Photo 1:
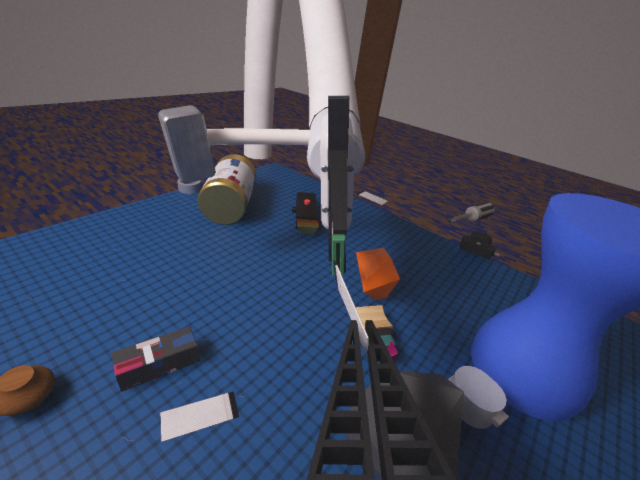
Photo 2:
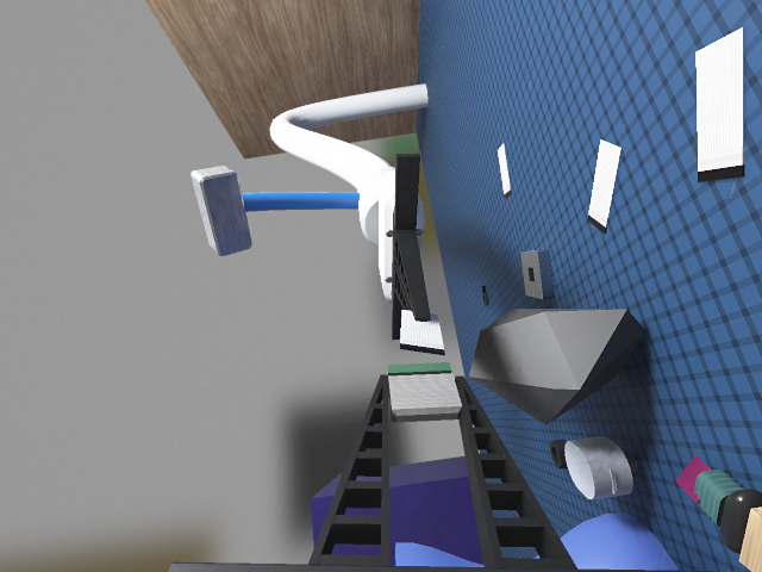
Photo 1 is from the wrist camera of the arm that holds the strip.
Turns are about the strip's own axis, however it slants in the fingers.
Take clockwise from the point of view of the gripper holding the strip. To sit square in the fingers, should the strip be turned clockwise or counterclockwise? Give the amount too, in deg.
Clockwise, 5.7°

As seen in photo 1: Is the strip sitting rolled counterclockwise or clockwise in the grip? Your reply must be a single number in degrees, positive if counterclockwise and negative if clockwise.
5.7

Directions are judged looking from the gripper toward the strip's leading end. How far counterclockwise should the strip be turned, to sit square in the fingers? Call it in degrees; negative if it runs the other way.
-5.7

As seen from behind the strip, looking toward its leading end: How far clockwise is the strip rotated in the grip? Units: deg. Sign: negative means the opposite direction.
-5.7
